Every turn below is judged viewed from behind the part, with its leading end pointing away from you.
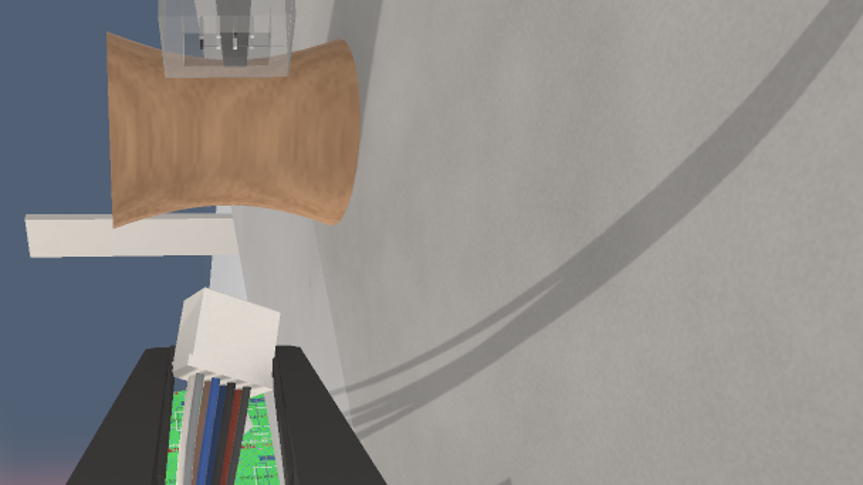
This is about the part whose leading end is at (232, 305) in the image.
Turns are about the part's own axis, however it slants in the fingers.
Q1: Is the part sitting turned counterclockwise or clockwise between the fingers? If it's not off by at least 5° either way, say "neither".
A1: clockwise
